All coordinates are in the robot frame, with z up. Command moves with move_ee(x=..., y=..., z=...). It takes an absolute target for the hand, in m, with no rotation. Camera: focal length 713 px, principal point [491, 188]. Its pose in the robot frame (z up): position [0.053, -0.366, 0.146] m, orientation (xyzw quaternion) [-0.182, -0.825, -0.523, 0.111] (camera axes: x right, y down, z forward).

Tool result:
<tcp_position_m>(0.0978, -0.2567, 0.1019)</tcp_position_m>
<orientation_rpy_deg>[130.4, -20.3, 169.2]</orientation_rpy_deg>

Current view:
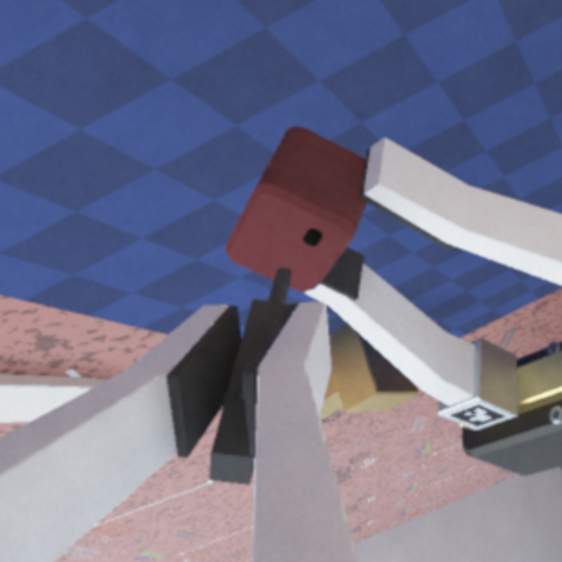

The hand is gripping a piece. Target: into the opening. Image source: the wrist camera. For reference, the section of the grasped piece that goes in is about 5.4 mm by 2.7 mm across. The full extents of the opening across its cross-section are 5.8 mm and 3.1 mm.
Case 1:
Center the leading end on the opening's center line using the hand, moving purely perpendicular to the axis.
move_ee(x=0.0960, y=-0.2565, z=0.1030)
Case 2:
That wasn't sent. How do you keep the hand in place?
move_ee(x=0.0978, y=-0.2567, z=0.1019)
